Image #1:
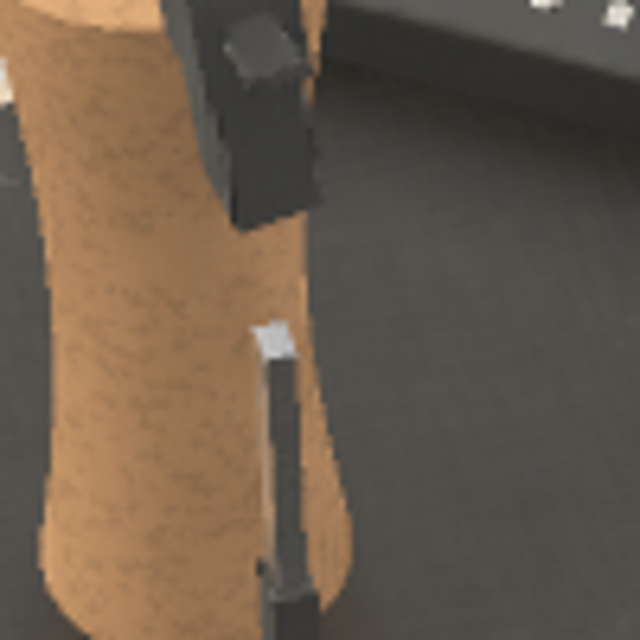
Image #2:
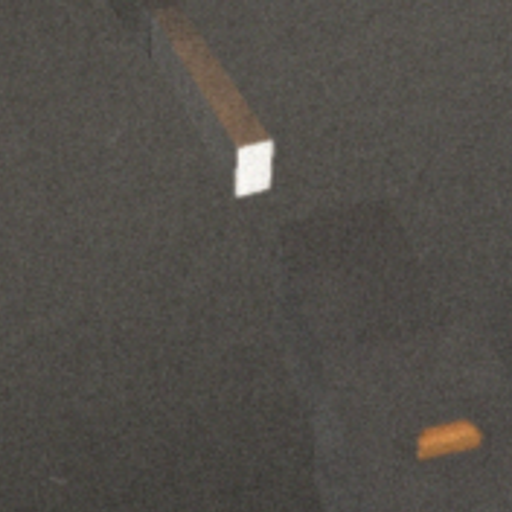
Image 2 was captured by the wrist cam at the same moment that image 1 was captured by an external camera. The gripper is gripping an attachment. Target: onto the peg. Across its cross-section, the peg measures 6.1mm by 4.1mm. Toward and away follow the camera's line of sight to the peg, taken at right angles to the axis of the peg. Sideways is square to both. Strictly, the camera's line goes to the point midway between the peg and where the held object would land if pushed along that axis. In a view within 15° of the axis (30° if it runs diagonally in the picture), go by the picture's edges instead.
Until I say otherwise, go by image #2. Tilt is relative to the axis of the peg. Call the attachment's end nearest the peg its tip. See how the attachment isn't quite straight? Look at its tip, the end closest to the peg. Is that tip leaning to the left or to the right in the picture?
Right
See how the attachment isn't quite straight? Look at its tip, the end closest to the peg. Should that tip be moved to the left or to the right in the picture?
Left
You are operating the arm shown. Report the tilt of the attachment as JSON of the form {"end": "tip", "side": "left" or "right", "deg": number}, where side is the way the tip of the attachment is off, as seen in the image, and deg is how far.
{"end": "tip", "side": "right", "deg": 5}
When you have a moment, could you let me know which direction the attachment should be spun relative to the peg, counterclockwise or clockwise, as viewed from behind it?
Clockwise
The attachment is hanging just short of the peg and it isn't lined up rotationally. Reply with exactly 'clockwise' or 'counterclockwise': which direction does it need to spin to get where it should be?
clockwise
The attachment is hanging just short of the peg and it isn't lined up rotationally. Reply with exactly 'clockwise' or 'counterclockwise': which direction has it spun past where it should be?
counterclockwise
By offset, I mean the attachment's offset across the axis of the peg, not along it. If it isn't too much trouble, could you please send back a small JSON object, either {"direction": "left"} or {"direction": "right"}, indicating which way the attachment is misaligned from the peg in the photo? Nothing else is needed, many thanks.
{"direction": "right"}
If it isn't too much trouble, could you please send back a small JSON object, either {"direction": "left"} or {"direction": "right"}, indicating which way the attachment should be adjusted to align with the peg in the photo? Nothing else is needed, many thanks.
{"direction": "left"}
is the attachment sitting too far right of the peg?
yes
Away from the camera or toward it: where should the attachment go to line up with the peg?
Away from it
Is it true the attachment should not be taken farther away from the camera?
No
